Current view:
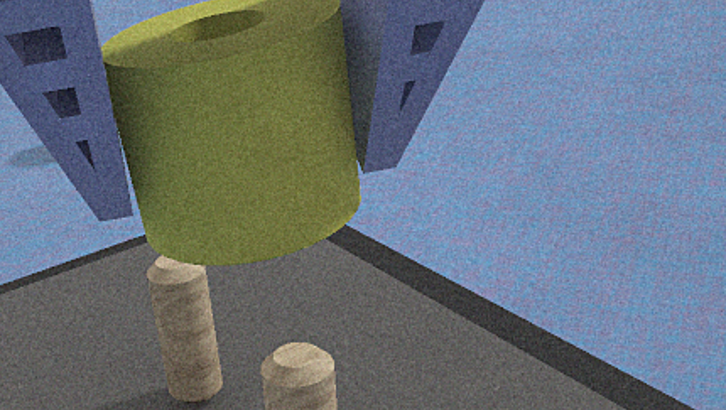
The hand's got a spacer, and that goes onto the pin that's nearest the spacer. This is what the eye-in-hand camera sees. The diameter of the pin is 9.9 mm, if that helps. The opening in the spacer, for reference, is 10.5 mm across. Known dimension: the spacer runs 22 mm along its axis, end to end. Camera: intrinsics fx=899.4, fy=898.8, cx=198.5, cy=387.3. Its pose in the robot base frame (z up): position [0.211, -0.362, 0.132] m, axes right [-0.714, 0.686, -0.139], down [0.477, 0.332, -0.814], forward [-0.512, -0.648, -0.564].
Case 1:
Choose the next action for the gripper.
Swing the spacer's top 3.6° right, pivoting on its lower end. Move the spacer 3.7 mm right and 1.5 mm away from the camera. Then guide it straight on.

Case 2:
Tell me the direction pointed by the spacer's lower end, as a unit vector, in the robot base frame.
[-0.05, 0.04, -1.00]

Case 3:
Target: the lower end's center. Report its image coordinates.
x=251, y=213

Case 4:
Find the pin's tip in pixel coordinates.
x=296, y=354

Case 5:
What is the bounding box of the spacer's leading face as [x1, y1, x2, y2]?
[146, 168, 361, 267]

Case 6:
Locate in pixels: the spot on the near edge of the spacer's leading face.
x=255, y=263

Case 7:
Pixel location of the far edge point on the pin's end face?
x=294, y=342

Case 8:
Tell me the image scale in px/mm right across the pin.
7.5

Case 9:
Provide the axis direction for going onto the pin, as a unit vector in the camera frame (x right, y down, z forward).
[0.14, 0.81, 0.56]

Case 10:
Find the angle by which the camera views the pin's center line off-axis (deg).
57.0°

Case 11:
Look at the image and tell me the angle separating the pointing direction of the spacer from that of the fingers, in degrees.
19.2°

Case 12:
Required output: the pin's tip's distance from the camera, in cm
12.2 cm

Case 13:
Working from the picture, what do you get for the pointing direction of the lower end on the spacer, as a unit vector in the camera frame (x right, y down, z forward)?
[0.20, 0.80, 0.56]

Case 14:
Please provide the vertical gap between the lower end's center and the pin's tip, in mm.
21.7 mm

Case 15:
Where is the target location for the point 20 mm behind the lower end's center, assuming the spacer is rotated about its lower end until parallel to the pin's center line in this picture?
x=232, y=41

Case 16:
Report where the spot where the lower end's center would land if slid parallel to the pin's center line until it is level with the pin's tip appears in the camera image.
x=269, y=363
